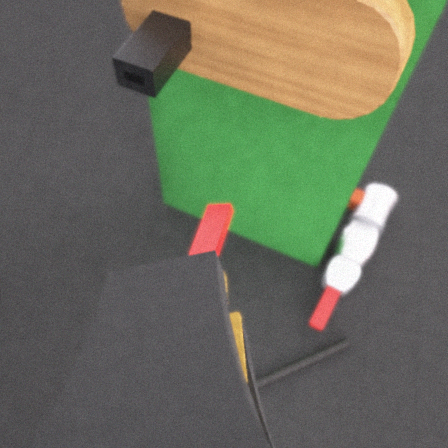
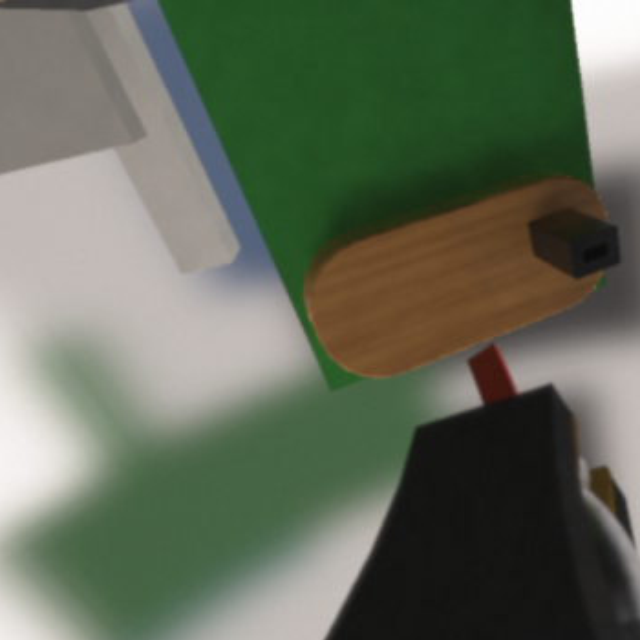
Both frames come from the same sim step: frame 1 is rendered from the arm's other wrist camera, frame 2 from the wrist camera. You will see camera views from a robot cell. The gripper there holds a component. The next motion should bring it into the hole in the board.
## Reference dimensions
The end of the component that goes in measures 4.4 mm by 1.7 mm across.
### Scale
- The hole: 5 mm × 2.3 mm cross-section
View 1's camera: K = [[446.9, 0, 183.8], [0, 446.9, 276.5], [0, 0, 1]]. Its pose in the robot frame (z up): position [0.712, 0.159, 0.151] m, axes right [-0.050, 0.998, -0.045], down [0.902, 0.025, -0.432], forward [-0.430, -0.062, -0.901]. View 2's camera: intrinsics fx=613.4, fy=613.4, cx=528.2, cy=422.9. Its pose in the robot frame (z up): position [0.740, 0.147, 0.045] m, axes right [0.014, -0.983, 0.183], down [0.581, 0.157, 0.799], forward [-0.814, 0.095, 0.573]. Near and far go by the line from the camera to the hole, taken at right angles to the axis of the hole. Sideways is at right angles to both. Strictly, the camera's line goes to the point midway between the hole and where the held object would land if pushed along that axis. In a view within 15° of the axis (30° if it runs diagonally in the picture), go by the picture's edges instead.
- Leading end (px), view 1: [220, 207]
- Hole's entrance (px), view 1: [134, 78]
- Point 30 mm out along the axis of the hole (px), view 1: [51, 183]
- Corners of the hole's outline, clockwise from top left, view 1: [123, 70], [143, 77], [145, 86], [125, 79]
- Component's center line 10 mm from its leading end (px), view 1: [205, 249]
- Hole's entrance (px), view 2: [595, 252]
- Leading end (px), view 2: [483, 355]
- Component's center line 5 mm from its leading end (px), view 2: [492, 376]
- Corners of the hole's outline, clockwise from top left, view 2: [582, 251], [607, 242], [608, 254], [584, 263]
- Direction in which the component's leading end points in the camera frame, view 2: [-0.28, -0.64, 0.71]
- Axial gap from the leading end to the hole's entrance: 20.6 mm
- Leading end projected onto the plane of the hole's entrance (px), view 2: [435, 307]
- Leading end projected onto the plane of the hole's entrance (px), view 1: [267, 128]

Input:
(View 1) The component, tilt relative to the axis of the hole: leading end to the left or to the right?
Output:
Left

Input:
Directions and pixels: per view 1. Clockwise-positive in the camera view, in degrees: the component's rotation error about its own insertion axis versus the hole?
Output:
-22°

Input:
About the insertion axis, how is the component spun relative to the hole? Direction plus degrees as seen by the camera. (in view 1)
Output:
CCW 22°

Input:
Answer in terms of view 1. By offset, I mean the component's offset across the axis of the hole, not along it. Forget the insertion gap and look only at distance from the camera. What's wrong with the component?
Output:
Too close to the camera.

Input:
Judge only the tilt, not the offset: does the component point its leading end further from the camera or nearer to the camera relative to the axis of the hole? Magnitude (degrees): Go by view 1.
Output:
13 degrees further

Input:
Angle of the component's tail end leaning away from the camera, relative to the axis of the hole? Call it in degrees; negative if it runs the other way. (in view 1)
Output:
-13

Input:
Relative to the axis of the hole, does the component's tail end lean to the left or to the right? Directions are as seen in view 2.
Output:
Left

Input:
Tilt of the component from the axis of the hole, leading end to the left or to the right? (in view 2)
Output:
Right

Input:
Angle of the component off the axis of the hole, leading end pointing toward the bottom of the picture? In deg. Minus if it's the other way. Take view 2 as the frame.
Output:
-11
